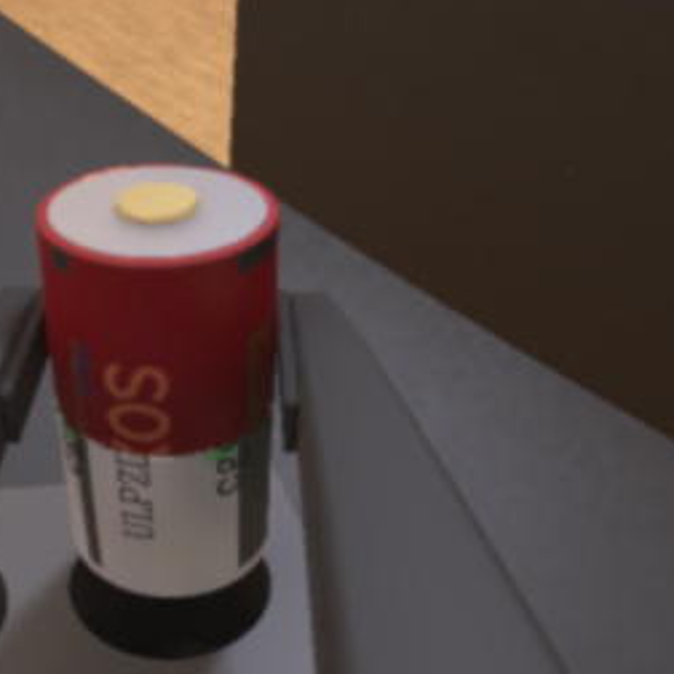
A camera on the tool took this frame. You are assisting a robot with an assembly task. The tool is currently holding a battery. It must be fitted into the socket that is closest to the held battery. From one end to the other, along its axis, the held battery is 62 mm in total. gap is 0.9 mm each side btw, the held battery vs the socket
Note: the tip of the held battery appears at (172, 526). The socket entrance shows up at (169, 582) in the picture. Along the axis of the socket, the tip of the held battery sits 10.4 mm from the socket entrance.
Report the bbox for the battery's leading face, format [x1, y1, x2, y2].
[74, 465, 269, 597]
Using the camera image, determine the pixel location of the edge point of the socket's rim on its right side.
(271, 575)
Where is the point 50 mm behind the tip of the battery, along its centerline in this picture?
(159, 277)
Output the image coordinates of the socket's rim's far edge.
(165, 515)
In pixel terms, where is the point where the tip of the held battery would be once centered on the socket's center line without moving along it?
(167, 544)
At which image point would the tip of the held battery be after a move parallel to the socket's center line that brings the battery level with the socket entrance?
(174, 564)
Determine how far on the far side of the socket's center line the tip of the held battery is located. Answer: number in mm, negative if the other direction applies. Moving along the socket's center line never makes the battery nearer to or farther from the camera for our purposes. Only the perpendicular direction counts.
4.3
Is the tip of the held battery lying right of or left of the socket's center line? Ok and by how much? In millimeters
right, 1.1 mm
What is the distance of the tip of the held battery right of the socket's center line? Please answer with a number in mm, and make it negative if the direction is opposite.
1.1
